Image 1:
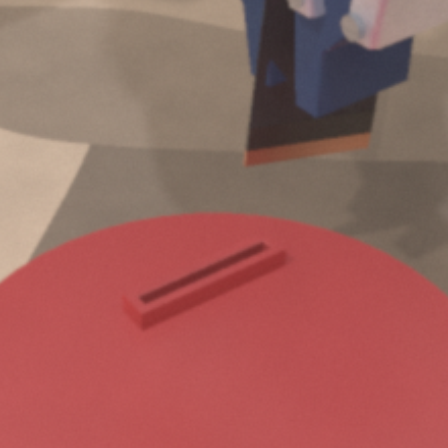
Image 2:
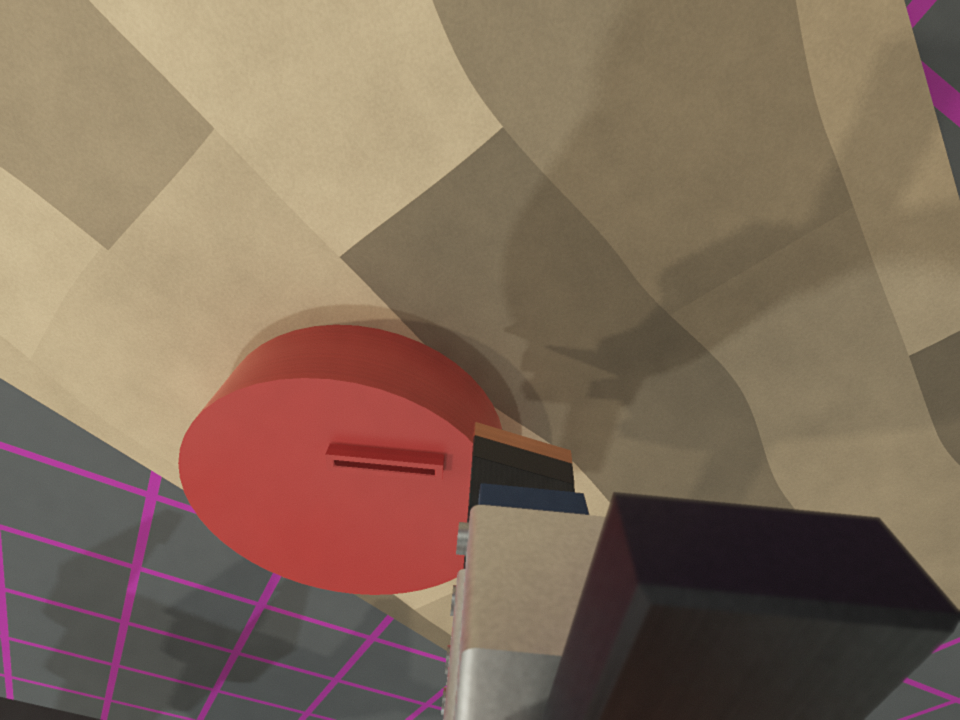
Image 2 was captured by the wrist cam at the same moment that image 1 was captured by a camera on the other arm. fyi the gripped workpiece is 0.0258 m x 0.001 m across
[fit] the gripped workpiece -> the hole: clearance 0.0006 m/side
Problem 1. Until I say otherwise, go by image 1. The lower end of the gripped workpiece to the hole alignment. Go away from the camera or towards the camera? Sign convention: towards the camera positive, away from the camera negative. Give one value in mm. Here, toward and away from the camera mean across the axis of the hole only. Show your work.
Image 1: tip at [306, 155], hole at [205, 270]
Image 2: tip at [523, 437], hole at [384, 468]
Let g be the gap along the axis, d the offset away from image 1's camera, and s the offset to the right in image 1
s ≈ 18.3 mm
In image 1 it looks 22.5 mm out along the axis: 0.76 g + 0.65 d - 0.03 s = 22.5
In image 2 it looks -15.0 mm out along the axis: 0.75 g - 0.6 d + 0.27 s = -15.0
Solving: g = 0.9 mm, d = 34.4 mm
=> 34.4
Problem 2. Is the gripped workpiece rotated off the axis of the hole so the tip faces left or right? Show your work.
Tip at [306, 155]
10 mm back along its center line: [312, 117]
If it were straight, that would be at [308, 114]
The difference has a component of 4.2 px right
At about 5.21 px/mm, that's 4.2 / 5.21 = 0.8 mm
Its back end leans asin(0.8 / 10) = 5° that way, so its tip points left
=> Left
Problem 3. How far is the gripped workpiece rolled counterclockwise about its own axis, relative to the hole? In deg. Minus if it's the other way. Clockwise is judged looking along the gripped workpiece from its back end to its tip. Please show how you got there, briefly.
Across its tip, its midline runs from [244, 165] to [366, 146]
Matched to the hole, that would run from [253, 177] to [357, 134]
So it's rolled about 17° clockwise
=> -17
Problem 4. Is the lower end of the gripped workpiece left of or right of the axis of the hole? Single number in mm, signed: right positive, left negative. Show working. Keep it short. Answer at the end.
Tip at [306, 155], hole at [205, 270]
Gap along the axis ≈ 0.8 mm
Pushed straight in, it lands at [306, 158]
Its miss has a component of 97.5 px right
Scale that way ≈ 5.33 px/mm
Offset = 97.5 / 5.33 = 18.3 mm
=> 18.3
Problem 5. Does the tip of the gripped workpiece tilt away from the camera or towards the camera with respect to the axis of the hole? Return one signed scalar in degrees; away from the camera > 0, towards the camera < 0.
6
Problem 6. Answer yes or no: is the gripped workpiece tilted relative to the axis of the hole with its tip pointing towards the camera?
No
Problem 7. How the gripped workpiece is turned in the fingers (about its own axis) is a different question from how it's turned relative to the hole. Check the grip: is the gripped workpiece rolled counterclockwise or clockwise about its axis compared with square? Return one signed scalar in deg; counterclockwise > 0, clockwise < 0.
-17
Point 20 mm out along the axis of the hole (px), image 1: [205, 182]
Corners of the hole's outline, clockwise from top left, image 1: [138, 295], [263, 240], [270, 246], [145, 303]
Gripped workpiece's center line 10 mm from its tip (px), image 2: [524, 471]
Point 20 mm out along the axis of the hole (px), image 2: [366, 532]
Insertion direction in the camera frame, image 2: [0.05, -0.56, 0.83]
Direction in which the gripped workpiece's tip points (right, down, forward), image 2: [0.05, -0.66, 0.75]
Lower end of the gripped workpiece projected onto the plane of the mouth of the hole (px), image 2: [523, 435]
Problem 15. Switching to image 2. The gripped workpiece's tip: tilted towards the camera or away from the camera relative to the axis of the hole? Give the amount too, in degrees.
Towards, 7°
